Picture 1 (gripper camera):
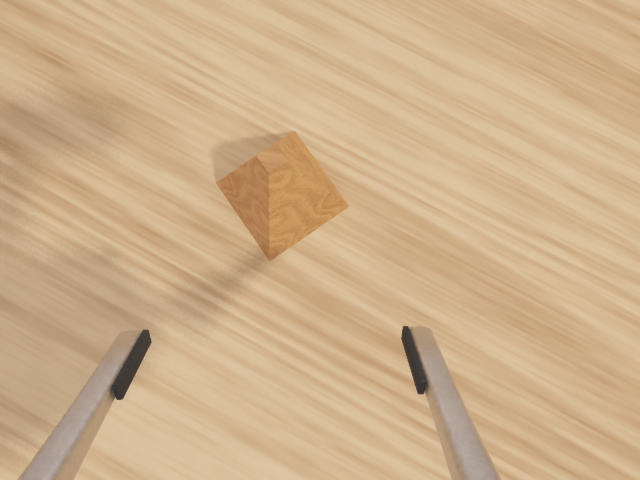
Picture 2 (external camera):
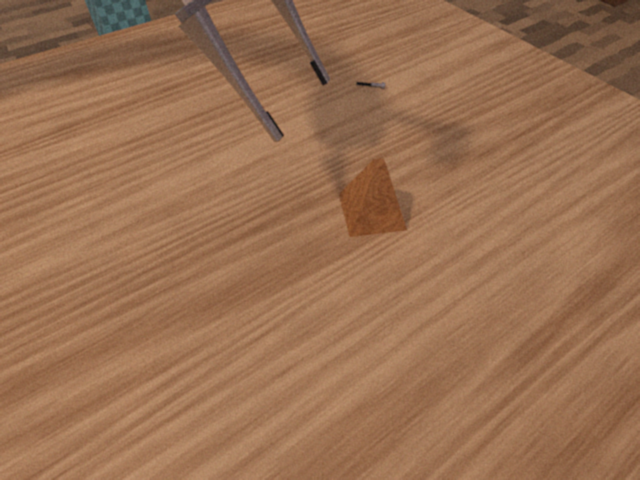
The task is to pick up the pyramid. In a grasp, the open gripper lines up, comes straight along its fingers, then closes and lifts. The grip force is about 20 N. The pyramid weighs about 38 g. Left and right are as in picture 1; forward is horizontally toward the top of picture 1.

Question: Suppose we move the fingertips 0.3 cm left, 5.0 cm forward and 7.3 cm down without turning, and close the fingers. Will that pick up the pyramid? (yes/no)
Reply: no

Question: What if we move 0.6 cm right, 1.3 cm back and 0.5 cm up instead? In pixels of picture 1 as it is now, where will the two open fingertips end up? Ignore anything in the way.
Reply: [163, 385] and [428, 381]

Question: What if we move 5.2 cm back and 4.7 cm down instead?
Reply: [191, 461] and [378, 457]

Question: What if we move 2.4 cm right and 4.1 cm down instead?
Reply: [255, 323] and [439, 321]

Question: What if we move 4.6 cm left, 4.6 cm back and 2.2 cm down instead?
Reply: [24, 475] and [248, 470]

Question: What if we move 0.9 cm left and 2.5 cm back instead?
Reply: [114, 427] and [373, 422]

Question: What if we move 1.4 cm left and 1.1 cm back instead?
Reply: [98, 375] and [353, 371]

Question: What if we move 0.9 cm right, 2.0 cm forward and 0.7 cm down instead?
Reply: [191, 265] and [422, 263]
